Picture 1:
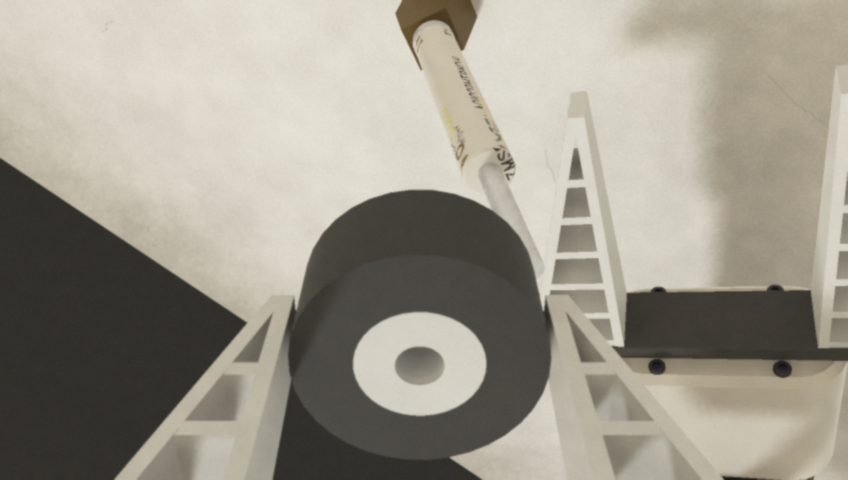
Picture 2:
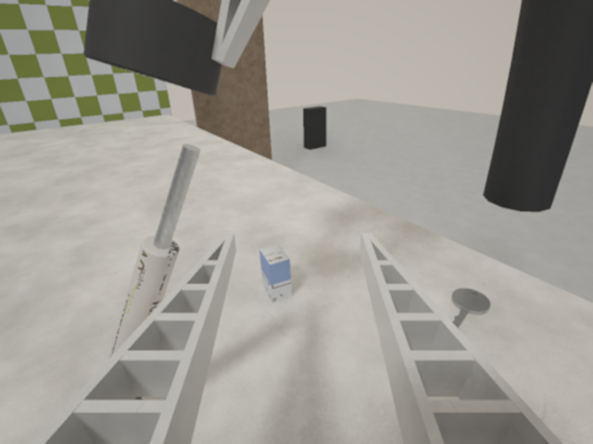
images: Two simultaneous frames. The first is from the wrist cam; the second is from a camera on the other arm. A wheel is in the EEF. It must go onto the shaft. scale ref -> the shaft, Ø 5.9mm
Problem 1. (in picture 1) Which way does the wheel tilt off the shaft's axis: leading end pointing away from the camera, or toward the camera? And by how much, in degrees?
Away, 6.8°
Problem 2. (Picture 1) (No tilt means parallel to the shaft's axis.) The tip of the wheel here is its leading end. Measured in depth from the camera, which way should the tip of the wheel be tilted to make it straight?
Toward the camera
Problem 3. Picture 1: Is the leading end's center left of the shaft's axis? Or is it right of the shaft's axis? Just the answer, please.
Left
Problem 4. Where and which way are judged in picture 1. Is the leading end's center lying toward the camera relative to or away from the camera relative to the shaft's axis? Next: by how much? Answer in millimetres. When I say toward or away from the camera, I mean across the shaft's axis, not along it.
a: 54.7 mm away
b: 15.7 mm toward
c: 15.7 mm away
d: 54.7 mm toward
b
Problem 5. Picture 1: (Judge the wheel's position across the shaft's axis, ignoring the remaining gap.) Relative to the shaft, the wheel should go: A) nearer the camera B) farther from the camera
B
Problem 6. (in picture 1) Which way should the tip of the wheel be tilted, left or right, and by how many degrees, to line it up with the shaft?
Left, 6.8 degrees
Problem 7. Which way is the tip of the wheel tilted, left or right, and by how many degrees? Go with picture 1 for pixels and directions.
Right, 6.8 degrees
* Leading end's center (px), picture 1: (419, 289)
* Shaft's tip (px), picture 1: (530, 269)
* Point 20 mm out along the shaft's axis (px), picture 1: (558, 334)
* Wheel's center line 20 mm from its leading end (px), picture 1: (419, 359)
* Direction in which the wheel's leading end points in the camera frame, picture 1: [0.00, -0.52, 0.86]
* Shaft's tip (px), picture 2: (191, 147)
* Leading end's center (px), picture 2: (154, 78)
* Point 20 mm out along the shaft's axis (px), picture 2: (210, 88)
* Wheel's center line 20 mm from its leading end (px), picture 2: (164, 17)
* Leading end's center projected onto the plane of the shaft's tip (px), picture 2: (145, 115)
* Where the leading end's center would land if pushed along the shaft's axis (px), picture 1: (409, 246)
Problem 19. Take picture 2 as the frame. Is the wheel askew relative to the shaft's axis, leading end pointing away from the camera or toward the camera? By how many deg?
Toward, 8.3°
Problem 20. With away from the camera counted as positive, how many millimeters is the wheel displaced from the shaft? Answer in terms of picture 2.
20.7 mm
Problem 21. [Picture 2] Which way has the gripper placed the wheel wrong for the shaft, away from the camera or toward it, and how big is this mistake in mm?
Away from the camera, 20.7 mm.
